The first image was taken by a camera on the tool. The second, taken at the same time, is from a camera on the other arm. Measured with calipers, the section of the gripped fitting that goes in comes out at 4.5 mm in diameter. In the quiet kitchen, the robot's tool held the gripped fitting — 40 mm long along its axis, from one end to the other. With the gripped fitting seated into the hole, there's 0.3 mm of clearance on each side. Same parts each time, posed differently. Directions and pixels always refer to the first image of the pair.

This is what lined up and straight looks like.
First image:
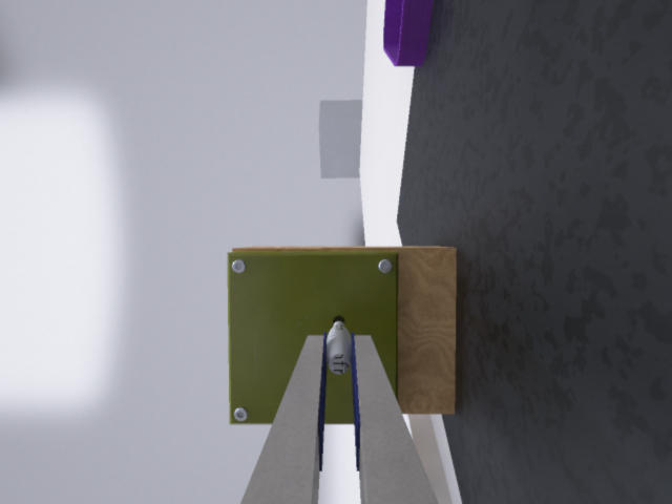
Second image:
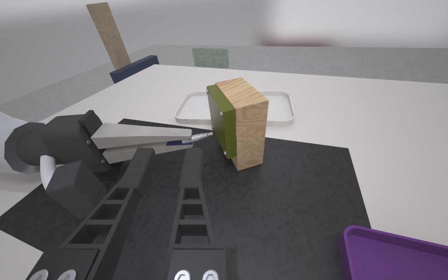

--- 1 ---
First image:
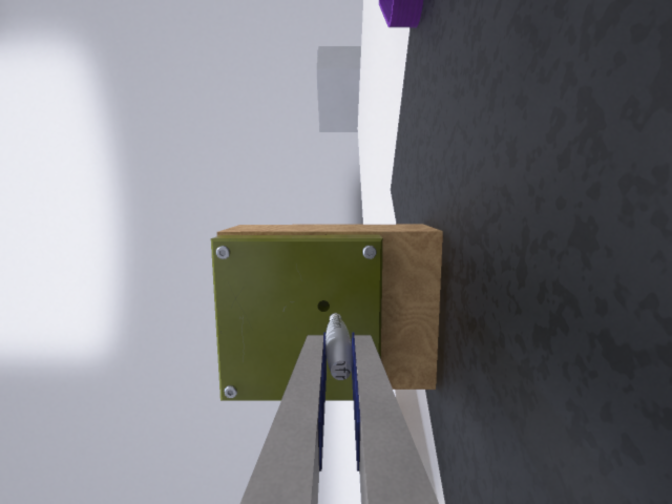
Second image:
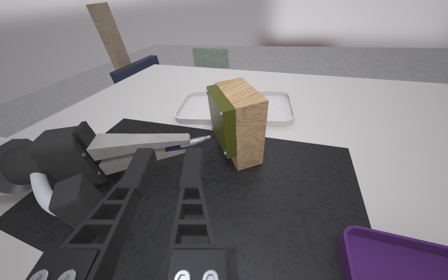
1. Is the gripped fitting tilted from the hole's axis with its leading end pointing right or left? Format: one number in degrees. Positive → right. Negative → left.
-3
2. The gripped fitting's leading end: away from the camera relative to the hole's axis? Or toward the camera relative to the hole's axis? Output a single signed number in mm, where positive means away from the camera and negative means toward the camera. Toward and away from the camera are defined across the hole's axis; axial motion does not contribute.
1
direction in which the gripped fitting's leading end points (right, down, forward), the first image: [-0.04, -0.16, 0.99]

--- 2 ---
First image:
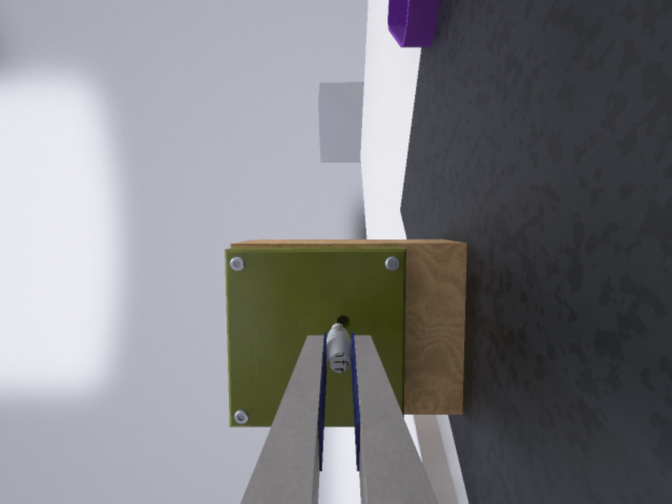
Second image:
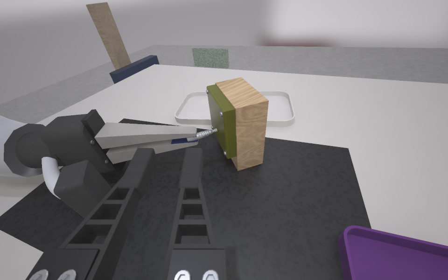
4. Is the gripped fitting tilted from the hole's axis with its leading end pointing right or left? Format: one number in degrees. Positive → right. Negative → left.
-1
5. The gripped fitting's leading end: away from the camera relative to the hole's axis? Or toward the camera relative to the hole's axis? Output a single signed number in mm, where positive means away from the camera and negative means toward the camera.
2
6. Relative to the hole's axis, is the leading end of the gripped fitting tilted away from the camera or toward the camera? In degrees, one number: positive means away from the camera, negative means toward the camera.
4
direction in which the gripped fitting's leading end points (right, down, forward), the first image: [-0.01, -0.01, 1.00]

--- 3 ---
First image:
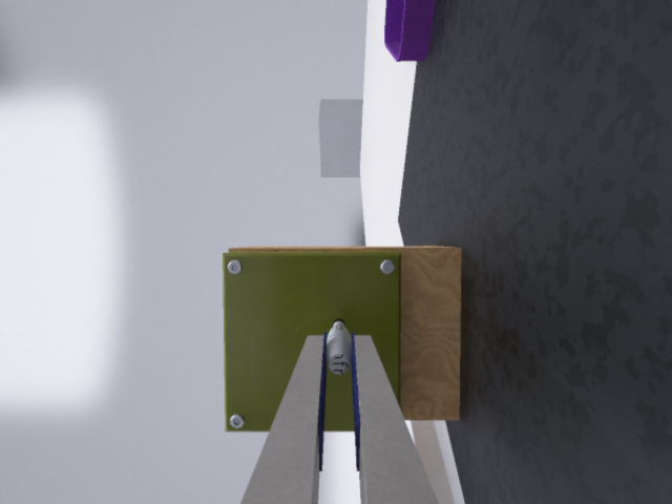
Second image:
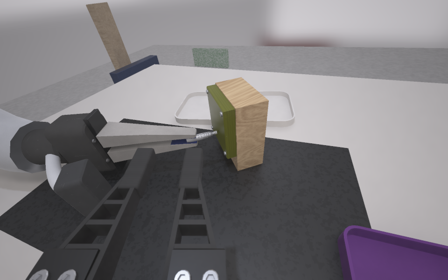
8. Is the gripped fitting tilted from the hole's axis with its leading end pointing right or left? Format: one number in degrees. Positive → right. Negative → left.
0
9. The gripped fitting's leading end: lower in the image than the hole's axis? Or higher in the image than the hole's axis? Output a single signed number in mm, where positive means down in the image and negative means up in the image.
0
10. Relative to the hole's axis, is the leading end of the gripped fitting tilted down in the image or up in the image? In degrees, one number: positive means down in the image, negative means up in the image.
0
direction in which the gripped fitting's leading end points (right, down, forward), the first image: [0.01, -0.04, 1.00]

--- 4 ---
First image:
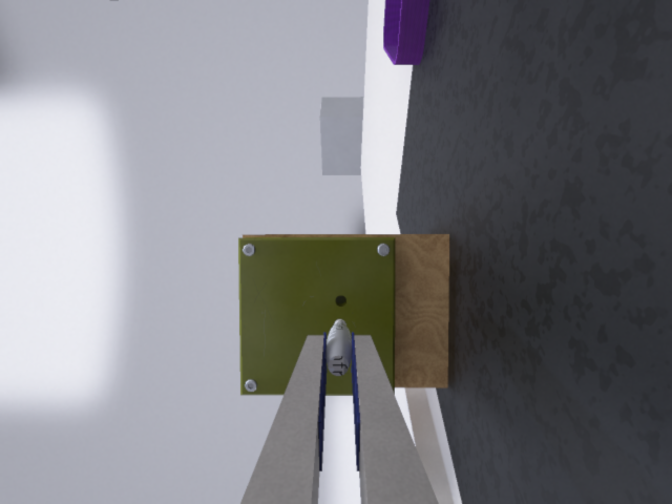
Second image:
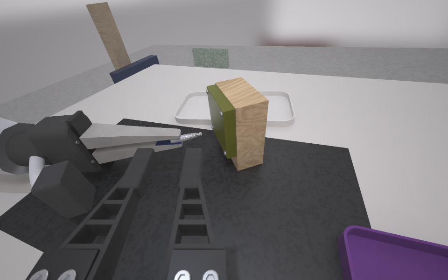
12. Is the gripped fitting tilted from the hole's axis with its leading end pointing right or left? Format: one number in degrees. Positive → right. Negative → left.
1
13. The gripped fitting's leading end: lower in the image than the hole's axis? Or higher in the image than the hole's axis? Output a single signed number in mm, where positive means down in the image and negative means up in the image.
5
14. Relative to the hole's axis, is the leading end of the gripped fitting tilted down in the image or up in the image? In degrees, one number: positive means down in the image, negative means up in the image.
-1
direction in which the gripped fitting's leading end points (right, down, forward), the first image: [0.02, -0.07, 1.00]
